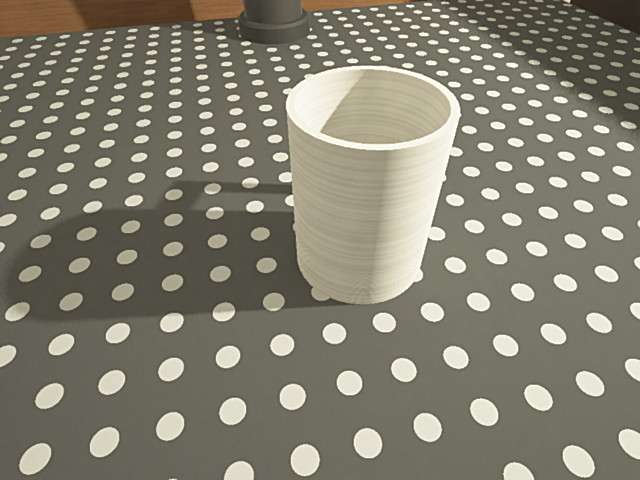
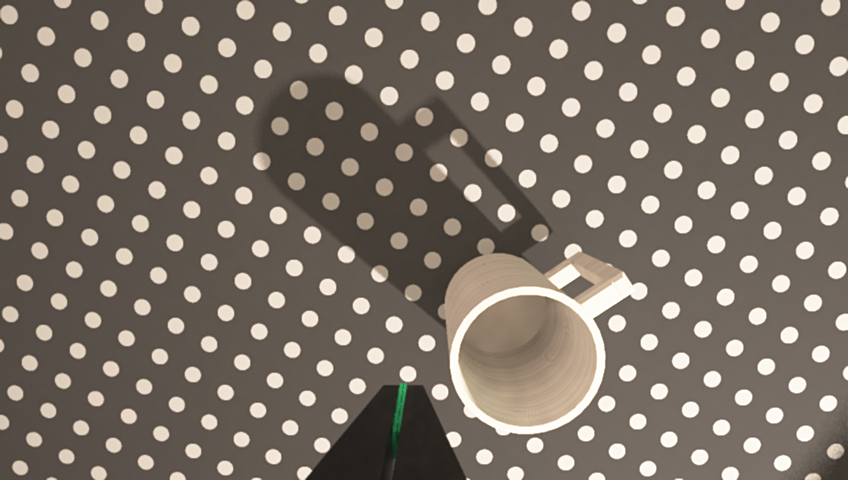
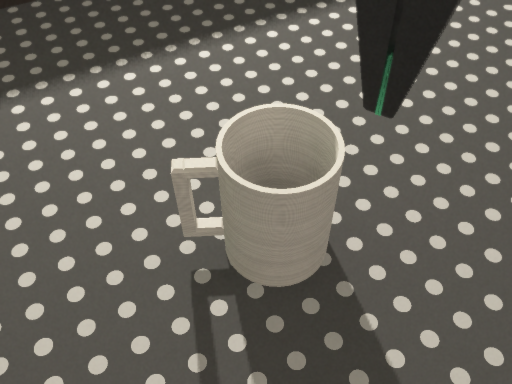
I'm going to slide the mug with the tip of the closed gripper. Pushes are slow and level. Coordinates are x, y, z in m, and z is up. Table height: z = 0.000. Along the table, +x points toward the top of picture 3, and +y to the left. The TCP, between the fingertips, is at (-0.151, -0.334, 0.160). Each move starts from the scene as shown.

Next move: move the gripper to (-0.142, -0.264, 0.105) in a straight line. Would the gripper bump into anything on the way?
No

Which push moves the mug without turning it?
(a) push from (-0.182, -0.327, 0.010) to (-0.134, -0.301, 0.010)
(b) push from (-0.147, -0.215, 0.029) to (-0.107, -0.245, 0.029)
(a)

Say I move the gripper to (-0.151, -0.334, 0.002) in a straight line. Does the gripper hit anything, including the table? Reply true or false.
true

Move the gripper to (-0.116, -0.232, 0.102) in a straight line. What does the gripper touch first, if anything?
Nothing

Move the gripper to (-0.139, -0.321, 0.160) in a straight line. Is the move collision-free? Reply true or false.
true
